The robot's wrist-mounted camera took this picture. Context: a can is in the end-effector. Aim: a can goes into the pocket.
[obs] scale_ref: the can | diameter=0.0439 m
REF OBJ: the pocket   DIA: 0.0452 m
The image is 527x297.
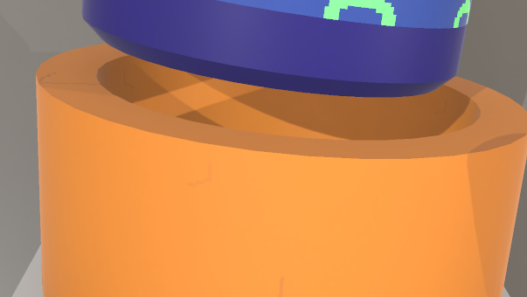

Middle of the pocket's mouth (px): (295, 86)
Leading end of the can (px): (275, 55)
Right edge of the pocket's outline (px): (477, 105)
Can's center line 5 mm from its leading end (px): (280, 13)
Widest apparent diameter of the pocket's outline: 385 px
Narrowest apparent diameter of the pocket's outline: 84 px
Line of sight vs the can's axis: 81°
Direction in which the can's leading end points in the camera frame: [-0.17, 0.92, 0.35]
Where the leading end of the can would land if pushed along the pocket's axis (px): (273, 82)
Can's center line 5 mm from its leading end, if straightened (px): (278, 13)
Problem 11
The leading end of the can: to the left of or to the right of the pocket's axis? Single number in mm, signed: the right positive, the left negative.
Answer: -3
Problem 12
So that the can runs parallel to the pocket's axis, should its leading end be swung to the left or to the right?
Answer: Right
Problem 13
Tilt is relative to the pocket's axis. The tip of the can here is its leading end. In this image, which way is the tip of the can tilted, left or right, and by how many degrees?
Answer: Left, 3 degrees
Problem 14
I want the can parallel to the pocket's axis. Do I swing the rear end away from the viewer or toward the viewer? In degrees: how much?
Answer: Toward, 1°
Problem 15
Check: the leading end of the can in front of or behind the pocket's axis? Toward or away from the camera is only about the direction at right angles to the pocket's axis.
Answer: Behind
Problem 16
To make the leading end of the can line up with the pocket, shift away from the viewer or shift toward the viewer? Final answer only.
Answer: Toward
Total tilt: 3°
